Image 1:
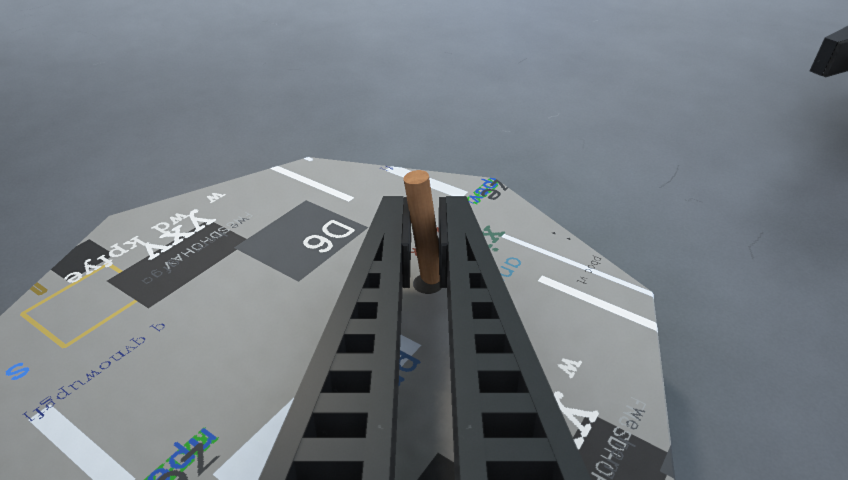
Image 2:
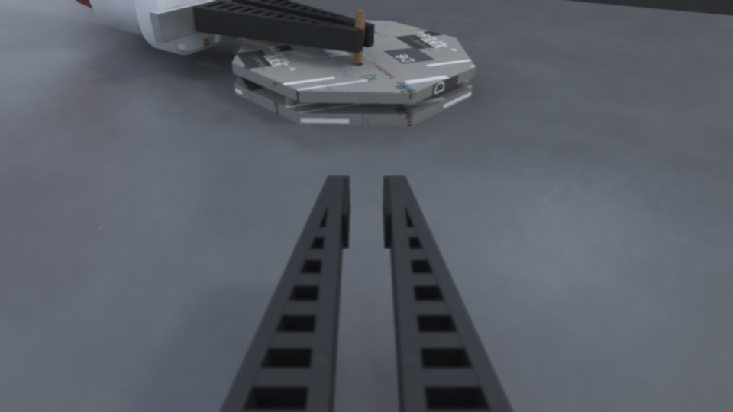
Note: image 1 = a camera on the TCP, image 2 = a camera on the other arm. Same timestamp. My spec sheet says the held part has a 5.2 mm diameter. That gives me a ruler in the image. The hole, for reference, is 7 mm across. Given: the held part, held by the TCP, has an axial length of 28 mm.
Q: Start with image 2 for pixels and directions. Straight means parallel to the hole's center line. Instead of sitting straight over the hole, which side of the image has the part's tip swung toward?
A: Left
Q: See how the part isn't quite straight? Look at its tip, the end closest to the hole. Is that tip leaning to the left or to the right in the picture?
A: Left
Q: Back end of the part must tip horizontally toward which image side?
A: Left
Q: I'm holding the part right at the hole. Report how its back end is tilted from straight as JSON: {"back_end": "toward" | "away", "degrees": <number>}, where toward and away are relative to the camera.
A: {"back_end": "away", "degrees": 6.4}
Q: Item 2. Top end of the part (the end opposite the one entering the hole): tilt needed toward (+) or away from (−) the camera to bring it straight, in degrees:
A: 6.4°
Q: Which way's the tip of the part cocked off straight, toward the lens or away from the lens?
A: Toward
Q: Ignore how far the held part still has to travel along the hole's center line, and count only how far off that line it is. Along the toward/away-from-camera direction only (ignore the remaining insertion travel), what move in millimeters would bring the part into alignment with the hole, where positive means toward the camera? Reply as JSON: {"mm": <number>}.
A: {"mm": -1.3}
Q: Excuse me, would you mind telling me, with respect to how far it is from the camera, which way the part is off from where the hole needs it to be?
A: Too near the camera
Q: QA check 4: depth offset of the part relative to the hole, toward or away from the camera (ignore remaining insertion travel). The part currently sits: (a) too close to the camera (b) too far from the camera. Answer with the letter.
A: a
